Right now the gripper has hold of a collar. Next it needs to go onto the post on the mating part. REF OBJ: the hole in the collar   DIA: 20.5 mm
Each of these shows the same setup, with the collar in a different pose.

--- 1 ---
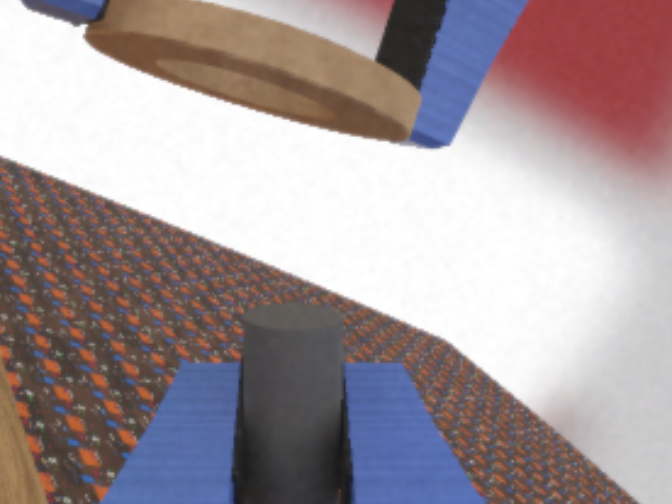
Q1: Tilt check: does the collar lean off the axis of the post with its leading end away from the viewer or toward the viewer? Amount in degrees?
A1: toward, 9 deg
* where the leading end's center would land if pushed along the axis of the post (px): (246, 296)

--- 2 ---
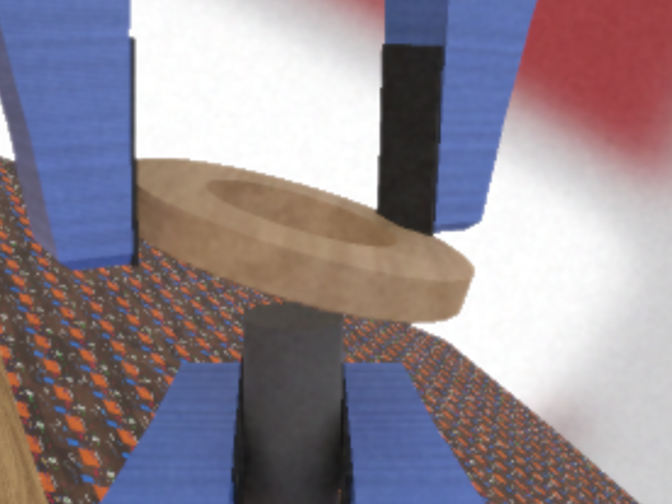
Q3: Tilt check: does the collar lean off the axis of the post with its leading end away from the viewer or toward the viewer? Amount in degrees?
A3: away, 2 deg
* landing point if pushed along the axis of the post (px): (289, 316)

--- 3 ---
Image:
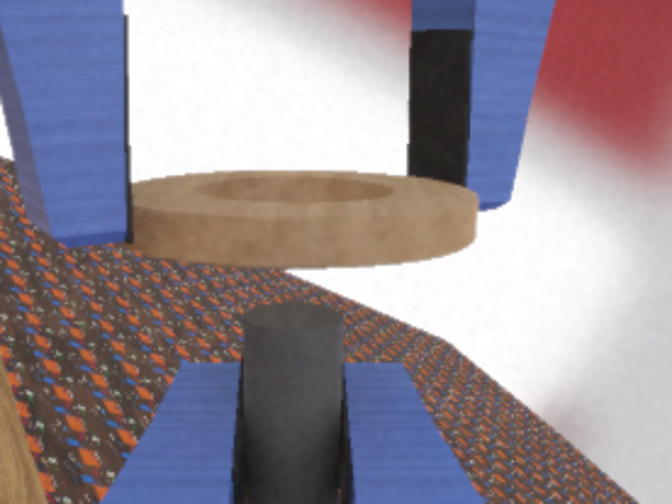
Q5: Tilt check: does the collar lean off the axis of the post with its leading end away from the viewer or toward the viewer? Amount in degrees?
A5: 0 deg
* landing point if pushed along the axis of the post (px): (293, 315)

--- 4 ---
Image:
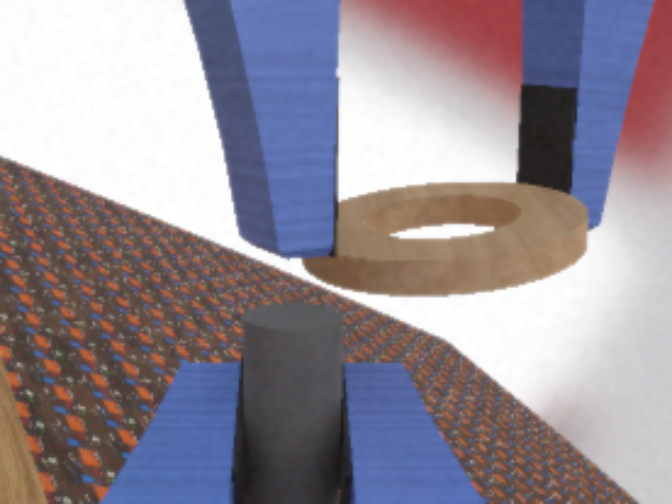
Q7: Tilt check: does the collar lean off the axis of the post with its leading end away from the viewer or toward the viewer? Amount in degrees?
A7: away, 6 deg
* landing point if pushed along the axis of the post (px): (443, 272)

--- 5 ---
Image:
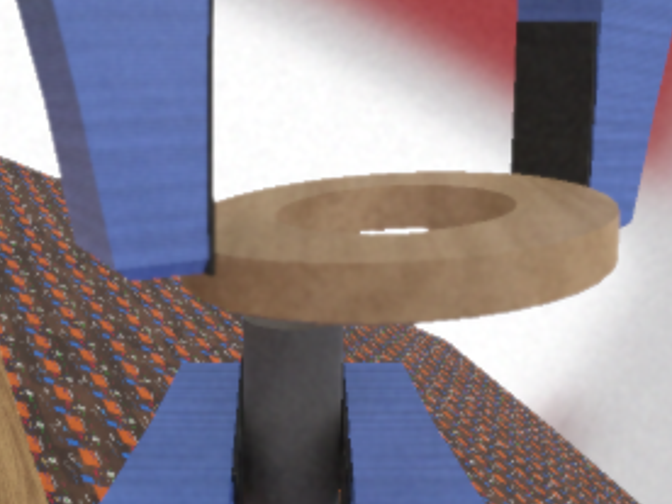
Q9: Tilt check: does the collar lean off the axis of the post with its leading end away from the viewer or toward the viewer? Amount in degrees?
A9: away, 2 deg
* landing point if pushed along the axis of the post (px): (393, 365)

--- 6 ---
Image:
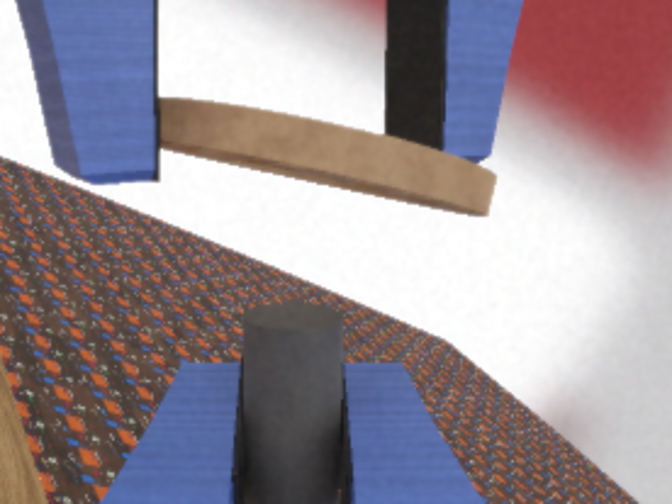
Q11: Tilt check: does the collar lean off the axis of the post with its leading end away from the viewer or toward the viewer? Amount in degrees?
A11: toward, 8 deg
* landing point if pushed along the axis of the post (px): (307, 313)
